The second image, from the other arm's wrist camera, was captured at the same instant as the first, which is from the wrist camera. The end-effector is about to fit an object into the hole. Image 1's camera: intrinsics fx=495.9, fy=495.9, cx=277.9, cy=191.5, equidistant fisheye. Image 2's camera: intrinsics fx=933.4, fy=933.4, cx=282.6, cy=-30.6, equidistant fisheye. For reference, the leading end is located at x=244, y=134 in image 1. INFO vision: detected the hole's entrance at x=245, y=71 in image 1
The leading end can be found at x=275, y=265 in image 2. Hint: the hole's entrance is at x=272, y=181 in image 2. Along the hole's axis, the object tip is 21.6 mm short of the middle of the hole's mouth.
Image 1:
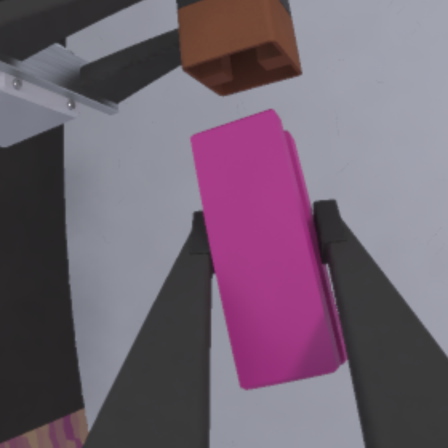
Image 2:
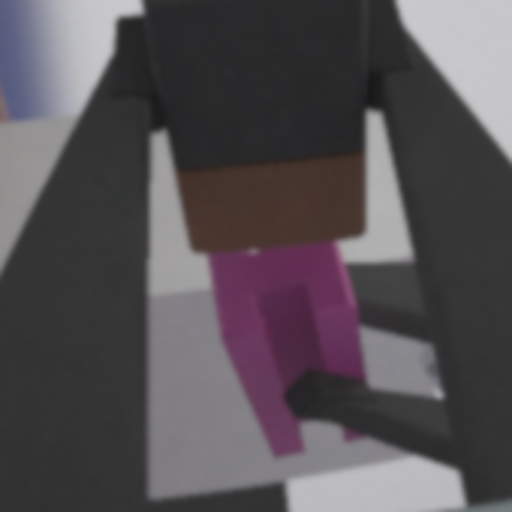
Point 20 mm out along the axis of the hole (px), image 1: x=253, y=127
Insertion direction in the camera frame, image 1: [-0.15, -0.97, 0.17]
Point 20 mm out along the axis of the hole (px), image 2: x=278, y=245
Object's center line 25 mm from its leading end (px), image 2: x=290, y=319
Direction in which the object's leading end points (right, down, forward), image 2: [-0.13, -0.74, -0.66]
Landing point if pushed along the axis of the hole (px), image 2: x=268, y=196
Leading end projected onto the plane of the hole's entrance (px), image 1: x=236, y=75

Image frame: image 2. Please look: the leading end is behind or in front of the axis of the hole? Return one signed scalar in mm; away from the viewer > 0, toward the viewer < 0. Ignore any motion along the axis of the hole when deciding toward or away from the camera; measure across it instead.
-3.7

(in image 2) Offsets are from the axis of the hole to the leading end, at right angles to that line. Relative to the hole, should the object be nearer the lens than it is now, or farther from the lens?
Farther

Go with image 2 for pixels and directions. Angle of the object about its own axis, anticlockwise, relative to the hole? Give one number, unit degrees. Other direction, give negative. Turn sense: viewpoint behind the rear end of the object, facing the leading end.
-5

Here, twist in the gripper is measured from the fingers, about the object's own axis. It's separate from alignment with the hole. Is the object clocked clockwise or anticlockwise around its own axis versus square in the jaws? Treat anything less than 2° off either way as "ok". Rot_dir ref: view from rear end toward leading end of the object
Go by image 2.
Anticlockwise

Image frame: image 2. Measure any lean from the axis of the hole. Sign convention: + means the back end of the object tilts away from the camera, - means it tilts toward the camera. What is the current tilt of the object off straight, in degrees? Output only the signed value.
+6

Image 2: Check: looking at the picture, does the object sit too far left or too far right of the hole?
Too far left

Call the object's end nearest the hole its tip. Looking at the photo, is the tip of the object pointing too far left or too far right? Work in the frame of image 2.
It's pointing too far left.

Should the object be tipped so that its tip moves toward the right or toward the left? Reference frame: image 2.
Its tip should move toward the right.

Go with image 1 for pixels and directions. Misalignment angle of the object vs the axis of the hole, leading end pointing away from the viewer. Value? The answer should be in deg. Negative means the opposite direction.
7

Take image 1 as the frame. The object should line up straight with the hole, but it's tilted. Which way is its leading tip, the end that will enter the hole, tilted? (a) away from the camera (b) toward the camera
a
